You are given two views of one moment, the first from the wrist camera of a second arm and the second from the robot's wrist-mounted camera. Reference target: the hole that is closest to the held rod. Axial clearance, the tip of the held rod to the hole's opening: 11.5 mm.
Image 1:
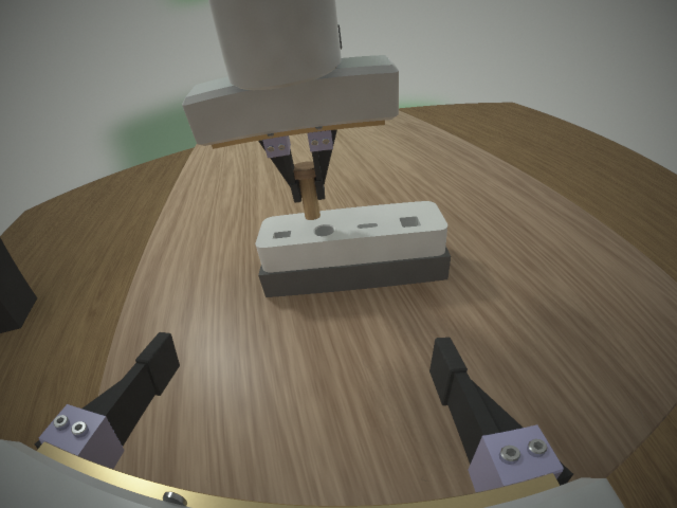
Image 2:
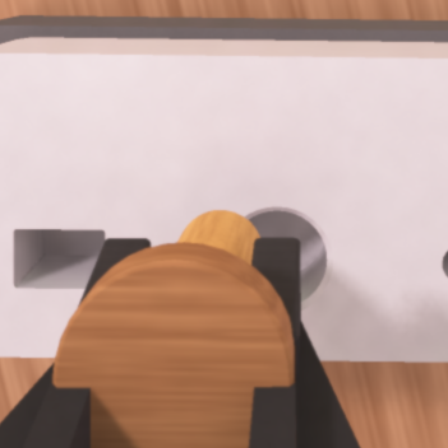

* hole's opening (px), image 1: (324, 230)
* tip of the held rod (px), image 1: (312, 216)
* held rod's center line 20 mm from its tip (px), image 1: (309, 195)
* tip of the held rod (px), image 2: (220, 252)
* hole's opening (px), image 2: (276, 261)
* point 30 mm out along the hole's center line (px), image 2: (267, 340)
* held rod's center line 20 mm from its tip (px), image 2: (204, 294)
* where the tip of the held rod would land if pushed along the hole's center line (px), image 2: (227, 229)
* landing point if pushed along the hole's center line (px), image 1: (314, 227)

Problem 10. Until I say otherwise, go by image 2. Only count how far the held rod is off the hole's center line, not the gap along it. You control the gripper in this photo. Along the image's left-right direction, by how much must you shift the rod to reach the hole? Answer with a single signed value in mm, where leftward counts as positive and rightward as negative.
-9.6 mm

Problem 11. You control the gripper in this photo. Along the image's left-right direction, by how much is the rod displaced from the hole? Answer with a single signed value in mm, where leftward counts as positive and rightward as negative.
+9.6 mm

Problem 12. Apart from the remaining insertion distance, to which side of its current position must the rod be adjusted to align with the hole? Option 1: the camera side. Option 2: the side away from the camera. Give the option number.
2

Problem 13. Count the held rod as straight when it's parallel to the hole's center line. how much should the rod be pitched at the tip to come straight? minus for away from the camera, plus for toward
+3.6°

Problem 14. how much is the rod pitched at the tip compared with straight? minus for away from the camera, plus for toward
-3.6°

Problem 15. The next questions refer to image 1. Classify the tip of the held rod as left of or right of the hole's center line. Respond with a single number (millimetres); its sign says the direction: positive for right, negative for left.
-8.0

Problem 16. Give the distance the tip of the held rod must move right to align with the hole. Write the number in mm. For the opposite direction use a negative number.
8.0
